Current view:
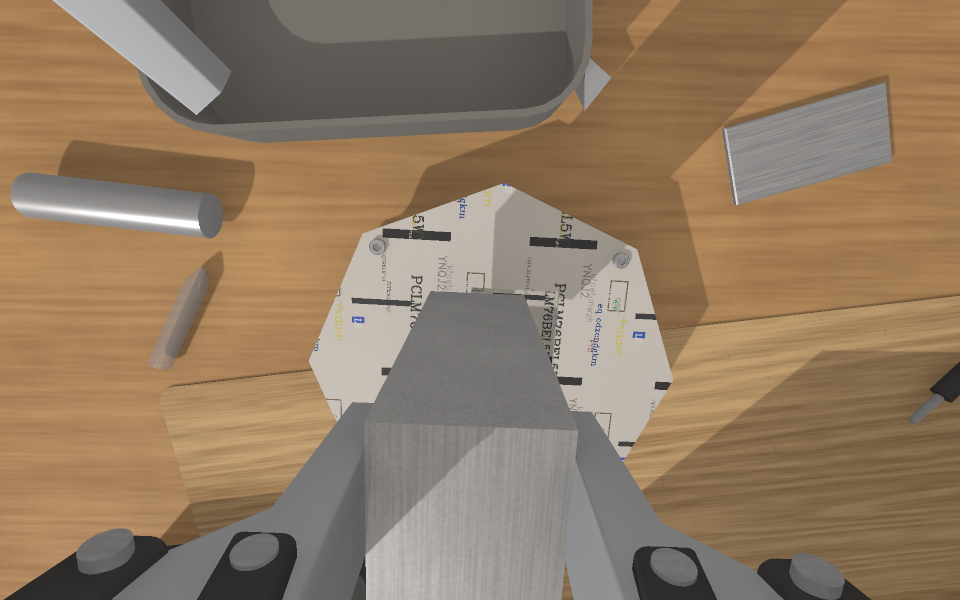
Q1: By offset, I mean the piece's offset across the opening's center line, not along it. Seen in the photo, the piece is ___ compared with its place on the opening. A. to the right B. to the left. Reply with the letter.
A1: B
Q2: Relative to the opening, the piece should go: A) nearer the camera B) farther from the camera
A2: B
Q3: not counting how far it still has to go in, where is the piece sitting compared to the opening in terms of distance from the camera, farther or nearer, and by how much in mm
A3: nearer, 8 mm
